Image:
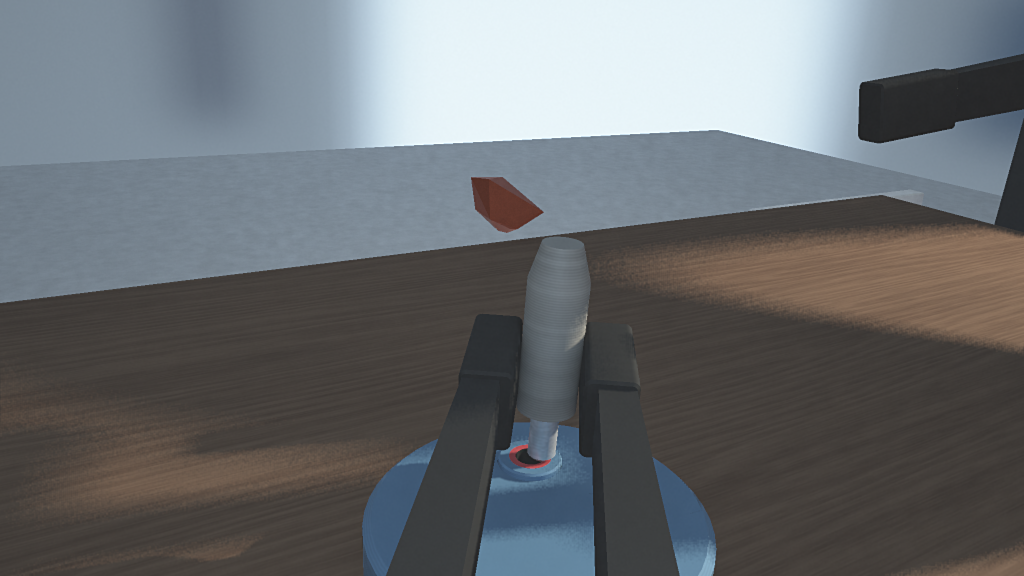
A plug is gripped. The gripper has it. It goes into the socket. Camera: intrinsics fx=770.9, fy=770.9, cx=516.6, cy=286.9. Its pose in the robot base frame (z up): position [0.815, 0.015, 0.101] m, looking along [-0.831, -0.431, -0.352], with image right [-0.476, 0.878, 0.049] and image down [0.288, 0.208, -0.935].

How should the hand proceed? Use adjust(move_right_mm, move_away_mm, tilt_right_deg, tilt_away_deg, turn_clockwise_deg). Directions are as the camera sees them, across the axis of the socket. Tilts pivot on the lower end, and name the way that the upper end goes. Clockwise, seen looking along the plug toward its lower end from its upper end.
adjust(-2.1, -0.1, -2, 0, 0)
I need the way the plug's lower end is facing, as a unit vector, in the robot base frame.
[0.01, -0.03, -1.00]
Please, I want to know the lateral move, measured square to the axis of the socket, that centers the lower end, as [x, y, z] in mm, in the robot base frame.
[1.0, -1.9, 0.0]
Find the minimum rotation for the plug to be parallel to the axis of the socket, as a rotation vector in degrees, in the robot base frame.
[1, 1, 0]
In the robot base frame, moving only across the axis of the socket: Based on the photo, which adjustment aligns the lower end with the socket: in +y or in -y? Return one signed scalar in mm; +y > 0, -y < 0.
-1.9
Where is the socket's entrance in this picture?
[530, 456]
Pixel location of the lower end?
[540, 456]
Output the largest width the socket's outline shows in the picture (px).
29 px
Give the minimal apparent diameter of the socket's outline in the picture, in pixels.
16 px
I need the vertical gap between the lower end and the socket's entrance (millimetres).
0.2 mm
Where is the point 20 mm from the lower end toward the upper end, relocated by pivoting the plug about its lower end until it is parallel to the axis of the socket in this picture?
[547, 364]
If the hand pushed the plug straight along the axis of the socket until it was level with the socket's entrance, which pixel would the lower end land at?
[540, 456]
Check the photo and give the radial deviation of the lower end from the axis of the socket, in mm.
2.1 mm
